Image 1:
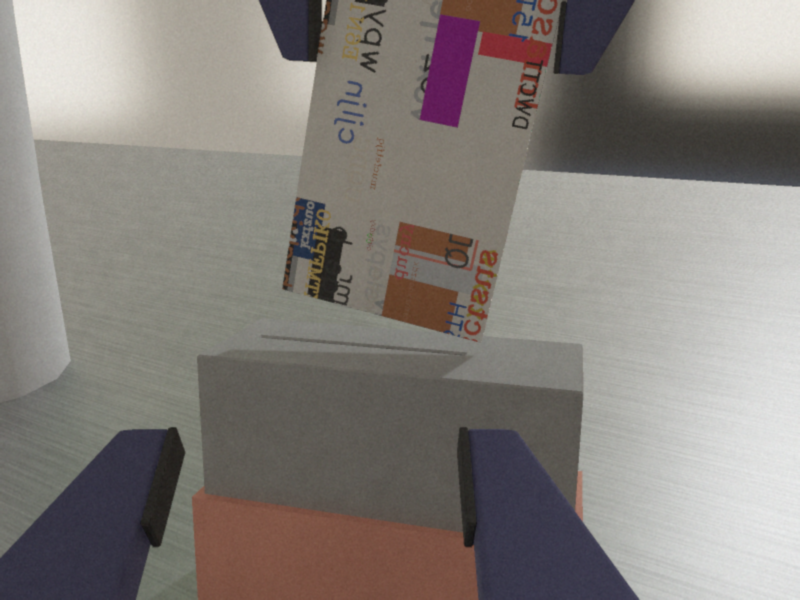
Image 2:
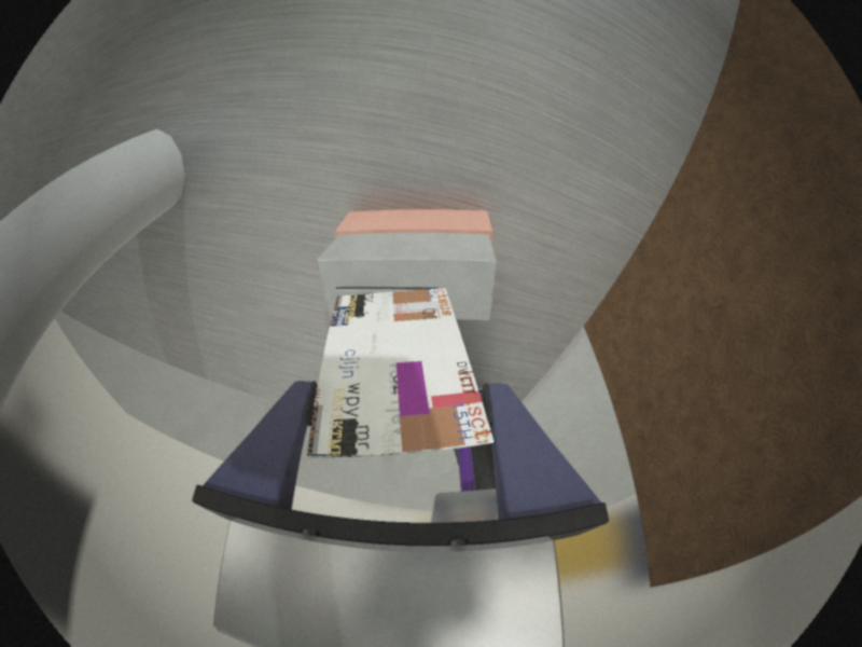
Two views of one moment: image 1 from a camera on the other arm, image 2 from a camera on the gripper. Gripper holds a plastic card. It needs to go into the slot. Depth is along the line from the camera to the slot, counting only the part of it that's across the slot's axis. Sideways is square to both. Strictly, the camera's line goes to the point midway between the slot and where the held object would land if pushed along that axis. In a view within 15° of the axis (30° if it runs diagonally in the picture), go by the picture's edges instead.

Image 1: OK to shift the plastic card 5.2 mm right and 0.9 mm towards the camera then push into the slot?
Not yet. That move goes the wrong way. Swing the plastic card's tail end 10° left and 3° away from the camera, pivoting on its tip. Move the plastic card 5.2 mm left and 0.9 mm towards the camera. Then slide it straight in.
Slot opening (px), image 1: x=358, y=344
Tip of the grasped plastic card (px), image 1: x=378, y=315
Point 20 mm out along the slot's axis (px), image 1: x=358, y=268
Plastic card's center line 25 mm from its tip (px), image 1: x=397, y=220
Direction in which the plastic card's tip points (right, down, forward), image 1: [-0.19, 0.95, 0.26]
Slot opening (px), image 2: x=385, y=288
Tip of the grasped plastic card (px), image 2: x=391, y=292
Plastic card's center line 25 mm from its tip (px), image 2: x=392, y=323
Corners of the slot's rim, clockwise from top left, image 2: x=336, y=287, x=436, y=288, x=436, y=291, x=337, y=290
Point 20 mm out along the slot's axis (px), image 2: x=377, y=310
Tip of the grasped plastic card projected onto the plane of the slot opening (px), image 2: x=393, y=284
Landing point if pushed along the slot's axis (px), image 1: x=378, y=343
